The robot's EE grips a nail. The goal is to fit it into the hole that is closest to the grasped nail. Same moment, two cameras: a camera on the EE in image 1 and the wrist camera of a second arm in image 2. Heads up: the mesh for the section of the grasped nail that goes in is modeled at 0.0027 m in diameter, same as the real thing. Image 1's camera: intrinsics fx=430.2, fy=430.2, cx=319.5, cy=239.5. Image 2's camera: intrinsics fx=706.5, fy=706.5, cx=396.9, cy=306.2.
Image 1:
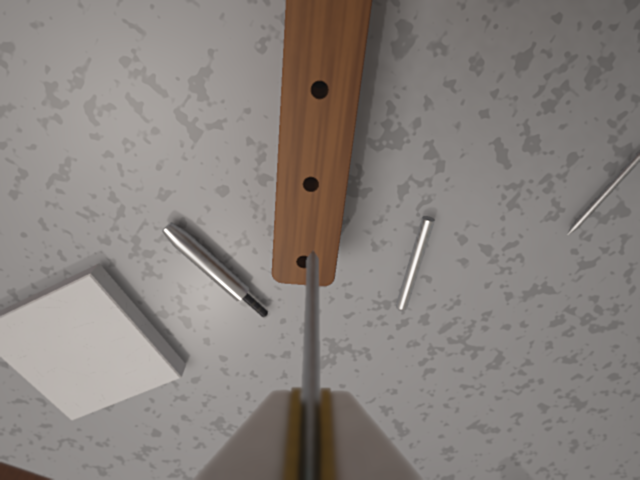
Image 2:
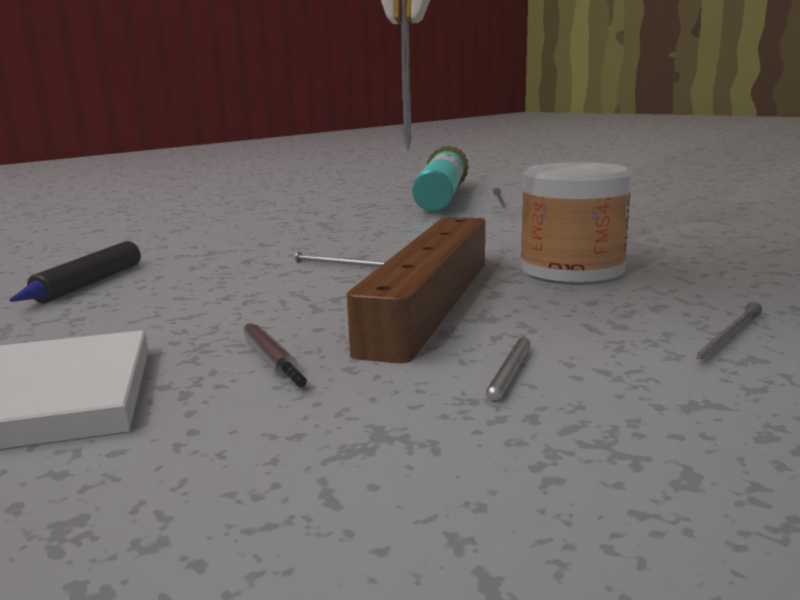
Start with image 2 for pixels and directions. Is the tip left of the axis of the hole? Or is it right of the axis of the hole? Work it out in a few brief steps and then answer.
Tip at (407, 150), hole at (408, 266)
Gap along the axis ≈ 42.2 mm
Pushed straight in, it lands at (410, 266)
Its miss has a component of 2.8 px right
Scale that way ≈ 2.69 px/mm
Offset = 2.8 / 2.69 = 1.0 mm
Final answer: Right
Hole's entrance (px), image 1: (310, 184)
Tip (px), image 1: (313, 250)
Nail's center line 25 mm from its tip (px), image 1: (311, 322)
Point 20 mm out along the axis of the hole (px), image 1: (309, 210)
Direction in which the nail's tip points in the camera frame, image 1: [-0.01, -0.47, 0.88]
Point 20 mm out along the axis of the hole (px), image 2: (406, 213)
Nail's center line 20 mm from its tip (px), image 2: (406, 91)
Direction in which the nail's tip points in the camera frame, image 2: [0.03, 0.95, 0.32]
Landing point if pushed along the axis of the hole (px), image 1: (314, 184)
